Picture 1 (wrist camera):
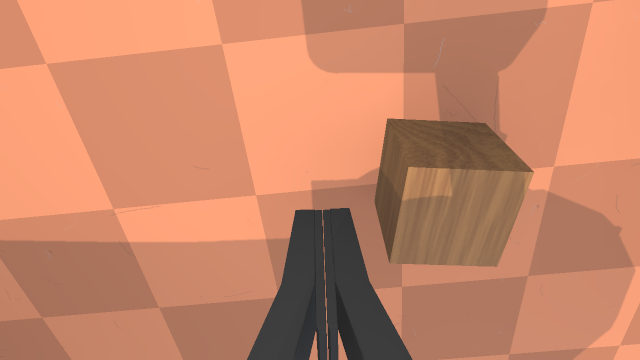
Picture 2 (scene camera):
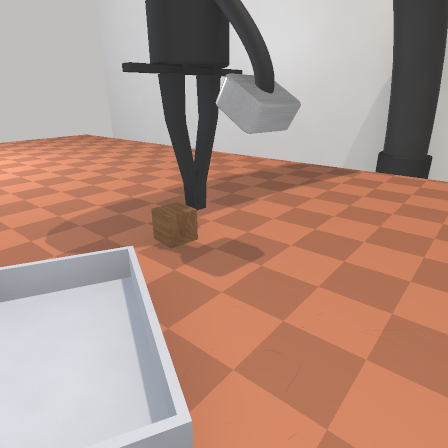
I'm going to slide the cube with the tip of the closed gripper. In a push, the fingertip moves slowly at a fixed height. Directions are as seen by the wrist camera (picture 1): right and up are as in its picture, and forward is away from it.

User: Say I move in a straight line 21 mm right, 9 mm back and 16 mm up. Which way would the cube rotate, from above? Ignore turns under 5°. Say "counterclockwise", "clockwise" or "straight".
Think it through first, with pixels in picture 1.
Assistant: The push goes from [323, 228] to [405, 168].
In picture 1, it goes mostly right.
The center of mass is at [439, 189]. Projected to the push's height, it's at [445, 200].
The push's line passes above the center of mass.
Pushing right, above the center of mass, turns it clockwise.
Answer: clockwise

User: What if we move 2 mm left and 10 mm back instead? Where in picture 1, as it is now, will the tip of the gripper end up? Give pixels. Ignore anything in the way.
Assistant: [316, 233]

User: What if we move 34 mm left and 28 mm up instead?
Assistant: [200, 127]

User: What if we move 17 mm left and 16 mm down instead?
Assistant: [261, 286]
